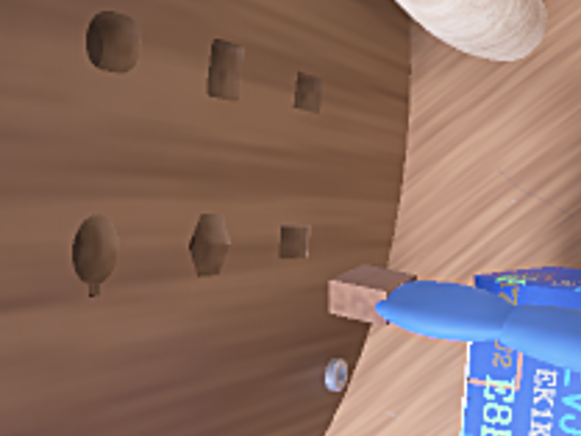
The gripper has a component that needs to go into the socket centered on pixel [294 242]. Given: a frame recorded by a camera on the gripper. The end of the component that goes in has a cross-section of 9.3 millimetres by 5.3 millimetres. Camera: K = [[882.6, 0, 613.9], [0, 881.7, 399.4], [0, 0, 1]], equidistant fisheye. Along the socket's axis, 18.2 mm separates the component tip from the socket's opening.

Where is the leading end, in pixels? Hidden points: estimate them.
(345, 287)
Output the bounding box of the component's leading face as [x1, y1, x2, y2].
[329, 265, 360, 311]
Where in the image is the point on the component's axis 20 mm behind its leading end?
(460, 312)
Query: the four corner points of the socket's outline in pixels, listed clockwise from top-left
(282, 226), (309, 226), (307, 257), (279, 258)
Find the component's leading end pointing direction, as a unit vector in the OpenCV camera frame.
[-0.95, -0.23, 0.22]
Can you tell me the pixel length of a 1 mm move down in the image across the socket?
5.7
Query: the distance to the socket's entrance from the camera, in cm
15.9 cm
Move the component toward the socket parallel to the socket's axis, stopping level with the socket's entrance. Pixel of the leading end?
(249, 277)
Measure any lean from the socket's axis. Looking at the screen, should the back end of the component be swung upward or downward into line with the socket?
upward
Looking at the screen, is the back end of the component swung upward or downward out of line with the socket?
downward
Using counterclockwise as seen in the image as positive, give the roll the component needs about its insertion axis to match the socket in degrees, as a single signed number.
-13
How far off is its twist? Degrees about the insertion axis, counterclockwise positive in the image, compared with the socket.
+13
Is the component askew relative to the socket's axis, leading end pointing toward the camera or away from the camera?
away
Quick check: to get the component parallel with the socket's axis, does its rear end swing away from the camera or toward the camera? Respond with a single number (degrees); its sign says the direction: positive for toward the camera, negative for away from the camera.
-4
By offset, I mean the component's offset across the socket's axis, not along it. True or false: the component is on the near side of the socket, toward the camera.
True
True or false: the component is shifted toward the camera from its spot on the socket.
True
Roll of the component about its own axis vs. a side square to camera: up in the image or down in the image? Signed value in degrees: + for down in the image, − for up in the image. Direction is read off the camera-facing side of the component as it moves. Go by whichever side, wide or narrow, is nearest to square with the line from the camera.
22
